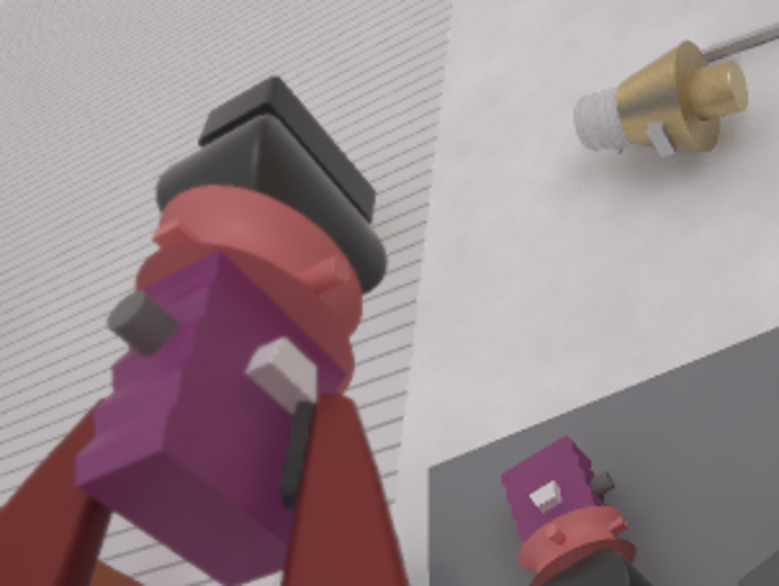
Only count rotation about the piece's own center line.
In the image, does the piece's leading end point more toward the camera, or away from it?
away

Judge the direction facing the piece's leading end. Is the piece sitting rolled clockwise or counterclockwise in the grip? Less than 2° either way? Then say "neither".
clockwise

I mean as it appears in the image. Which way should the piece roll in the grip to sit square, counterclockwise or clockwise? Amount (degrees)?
clockwise, 31°
